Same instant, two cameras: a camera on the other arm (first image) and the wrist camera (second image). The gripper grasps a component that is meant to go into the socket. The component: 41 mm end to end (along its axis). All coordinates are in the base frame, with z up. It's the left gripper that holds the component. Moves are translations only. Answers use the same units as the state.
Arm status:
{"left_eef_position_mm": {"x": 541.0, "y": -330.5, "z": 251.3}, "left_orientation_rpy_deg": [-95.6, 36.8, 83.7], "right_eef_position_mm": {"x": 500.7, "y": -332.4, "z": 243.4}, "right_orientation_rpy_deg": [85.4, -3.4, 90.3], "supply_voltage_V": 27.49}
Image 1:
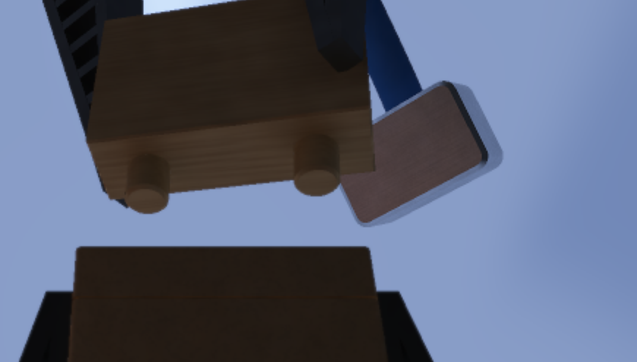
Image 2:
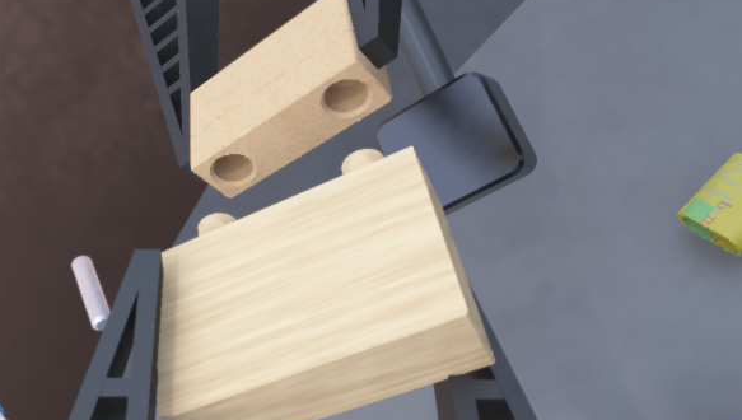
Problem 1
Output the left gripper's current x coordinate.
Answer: 541.0
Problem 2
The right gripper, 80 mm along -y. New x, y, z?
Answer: {"x": 500.7, "y": -412.4, "z": 243.4}
